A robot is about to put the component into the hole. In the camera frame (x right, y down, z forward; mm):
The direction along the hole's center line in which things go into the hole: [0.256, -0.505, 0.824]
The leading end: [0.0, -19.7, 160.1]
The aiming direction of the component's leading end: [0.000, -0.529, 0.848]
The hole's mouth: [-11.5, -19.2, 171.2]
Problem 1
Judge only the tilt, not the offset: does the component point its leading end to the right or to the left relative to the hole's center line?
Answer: Left

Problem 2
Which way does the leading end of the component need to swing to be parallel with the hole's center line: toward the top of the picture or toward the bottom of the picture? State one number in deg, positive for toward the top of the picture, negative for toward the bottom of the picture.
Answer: -0.5

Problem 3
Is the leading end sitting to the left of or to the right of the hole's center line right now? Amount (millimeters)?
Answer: Right, 14 mm

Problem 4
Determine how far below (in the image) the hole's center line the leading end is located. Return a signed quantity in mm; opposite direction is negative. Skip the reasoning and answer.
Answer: -6
